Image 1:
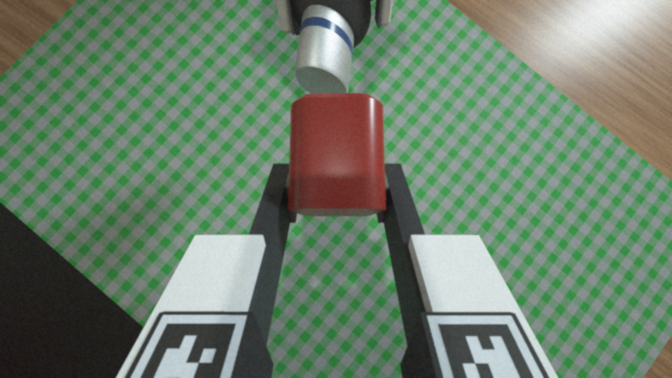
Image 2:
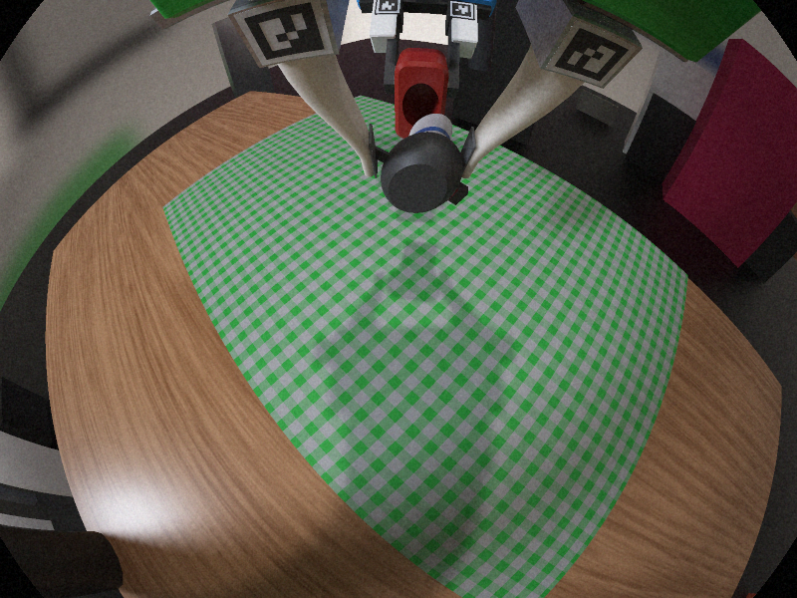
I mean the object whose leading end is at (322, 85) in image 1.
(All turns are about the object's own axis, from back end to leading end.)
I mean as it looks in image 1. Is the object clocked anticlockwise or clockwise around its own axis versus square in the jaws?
anticlockwise
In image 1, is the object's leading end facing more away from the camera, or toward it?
toward
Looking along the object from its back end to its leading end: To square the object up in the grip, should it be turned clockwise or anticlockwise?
anticlockwise
